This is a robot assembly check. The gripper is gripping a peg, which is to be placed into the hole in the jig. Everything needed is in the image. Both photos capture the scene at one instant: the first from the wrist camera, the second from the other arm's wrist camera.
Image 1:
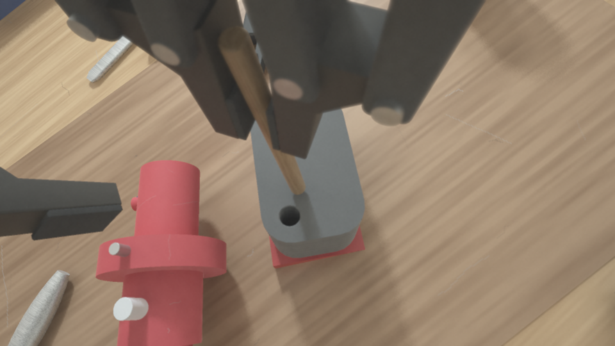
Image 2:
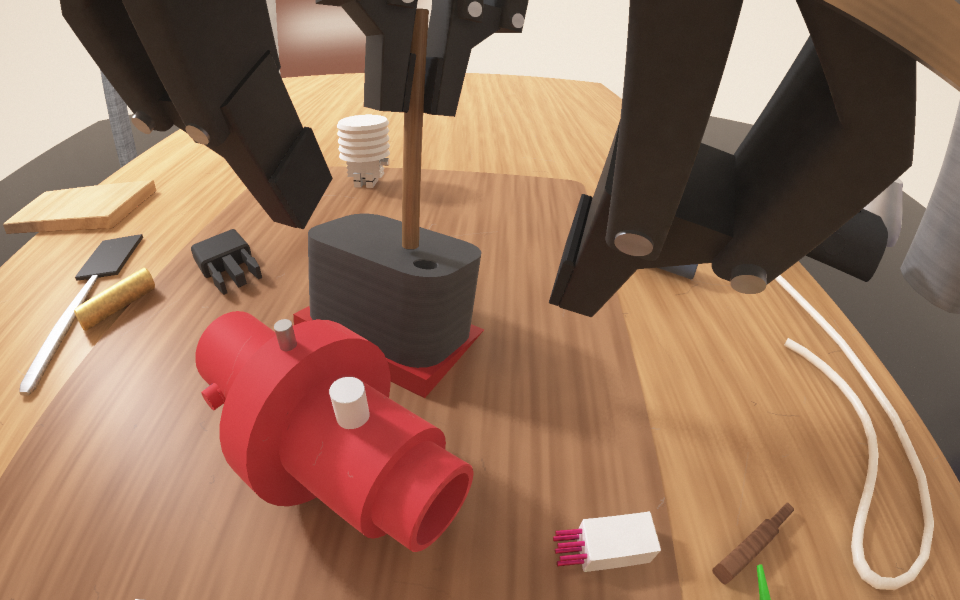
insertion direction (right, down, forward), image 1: [0.03, 0.38, 0.92]
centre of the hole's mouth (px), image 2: (425, 263)
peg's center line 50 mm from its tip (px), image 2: (414, 86)
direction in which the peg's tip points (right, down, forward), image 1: [0.13, 0.38, 0.92]
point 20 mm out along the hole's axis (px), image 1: (284, 197)
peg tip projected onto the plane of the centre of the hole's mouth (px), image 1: (298, 189)
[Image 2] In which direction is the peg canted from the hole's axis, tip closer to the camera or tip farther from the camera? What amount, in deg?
farther, 4°
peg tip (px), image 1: (298, 187)
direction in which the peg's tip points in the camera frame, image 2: [-0.08, 0.85, 0.52]
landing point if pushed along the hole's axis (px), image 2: (410, 251)
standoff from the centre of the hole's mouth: 1.8 mm
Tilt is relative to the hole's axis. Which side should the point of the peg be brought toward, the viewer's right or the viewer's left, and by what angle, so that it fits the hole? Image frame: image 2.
The viewer's left, 4°
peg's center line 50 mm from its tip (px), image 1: (264, 110)
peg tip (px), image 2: (410, 246)
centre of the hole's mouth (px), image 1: (289, 215)
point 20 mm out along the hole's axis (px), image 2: (432, 200)
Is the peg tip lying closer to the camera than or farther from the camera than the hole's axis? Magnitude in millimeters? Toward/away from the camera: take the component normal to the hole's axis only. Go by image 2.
farther, 8.7 mm
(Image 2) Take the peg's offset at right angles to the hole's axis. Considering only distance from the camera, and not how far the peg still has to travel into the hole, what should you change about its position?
Move it closer to the camera
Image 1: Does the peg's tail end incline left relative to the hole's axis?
yes
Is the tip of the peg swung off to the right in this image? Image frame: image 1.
Yes.
